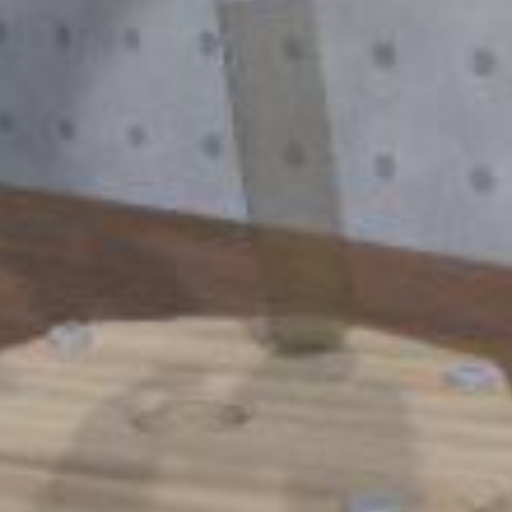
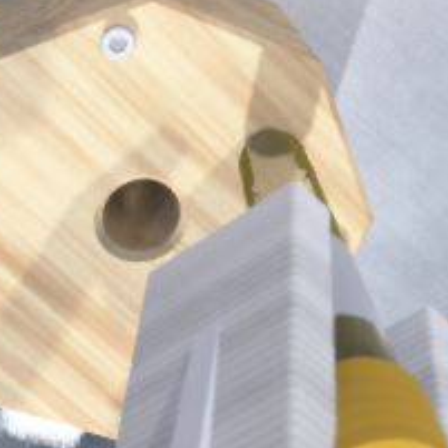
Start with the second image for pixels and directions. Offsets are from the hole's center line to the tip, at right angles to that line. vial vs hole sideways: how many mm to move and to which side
23.5 mm, left
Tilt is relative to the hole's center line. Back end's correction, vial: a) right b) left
a
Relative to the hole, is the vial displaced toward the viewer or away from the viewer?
Toward the viewer
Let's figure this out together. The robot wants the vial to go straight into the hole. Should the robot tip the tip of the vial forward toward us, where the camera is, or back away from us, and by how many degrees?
Forward toward us, 7 degrees.
